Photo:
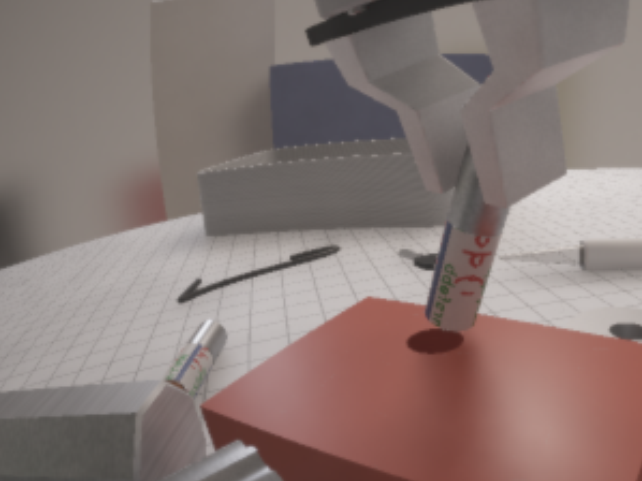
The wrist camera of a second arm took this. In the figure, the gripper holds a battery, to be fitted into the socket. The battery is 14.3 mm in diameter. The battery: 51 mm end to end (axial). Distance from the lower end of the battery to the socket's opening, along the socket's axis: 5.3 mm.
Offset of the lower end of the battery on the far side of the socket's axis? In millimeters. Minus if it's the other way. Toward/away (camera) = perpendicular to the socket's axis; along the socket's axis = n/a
3

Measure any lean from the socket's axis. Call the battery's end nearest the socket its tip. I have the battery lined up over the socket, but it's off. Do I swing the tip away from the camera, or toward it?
Toward the camera.

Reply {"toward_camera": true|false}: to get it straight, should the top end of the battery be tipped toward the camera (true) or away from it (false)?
{"toward_camera": false}

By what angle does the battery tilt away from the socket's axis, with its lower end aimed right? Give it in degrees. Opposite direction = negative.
-14

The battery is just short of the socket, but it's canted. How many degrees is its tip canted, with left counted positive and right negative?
+14°

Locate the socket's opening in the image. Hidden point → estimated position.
[435, 340]

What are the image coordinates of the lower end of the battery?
[449, 317]

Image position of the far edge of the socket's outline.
[434, 328]

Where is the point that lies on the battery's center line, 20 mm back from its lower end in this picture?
[467, 252]

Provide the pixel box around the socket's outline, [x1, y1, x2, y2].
[406, 328, 463, 353]

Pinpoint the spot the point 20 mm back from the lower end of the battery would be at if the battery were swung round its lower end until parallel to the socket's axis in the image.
[446, 246]

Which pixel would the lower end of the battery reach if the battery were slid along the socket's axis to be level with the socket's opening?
[450, 334]

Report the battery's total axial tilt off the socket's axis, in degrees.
18
